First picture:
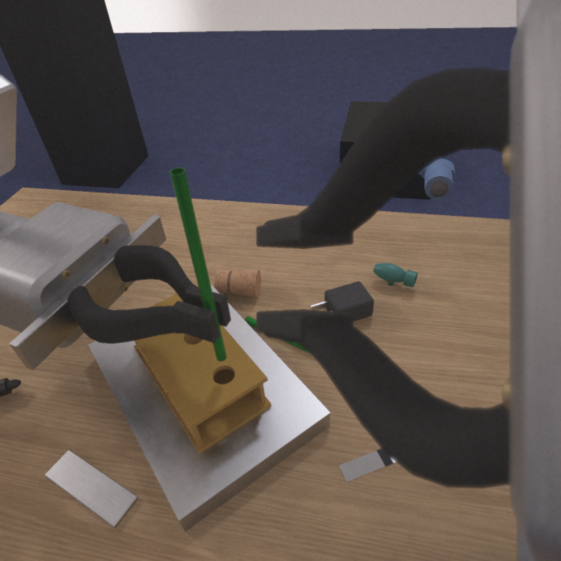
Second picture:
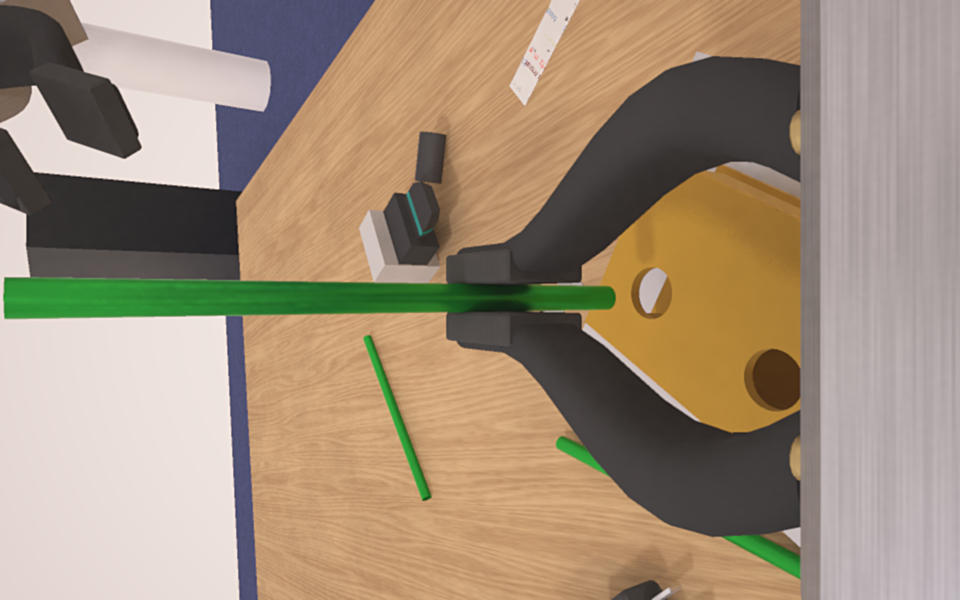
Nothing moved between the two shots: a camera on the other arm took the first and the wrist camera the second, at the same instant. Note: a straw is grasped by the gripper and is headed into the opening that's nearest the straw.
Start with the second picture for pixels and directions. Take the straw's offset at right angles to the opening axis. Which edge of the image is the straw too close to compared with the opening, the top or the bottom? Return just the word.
bottom
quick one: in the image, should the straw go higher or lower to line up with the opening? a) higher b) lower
a
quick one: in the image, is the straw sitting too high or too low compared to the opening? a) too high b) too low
b
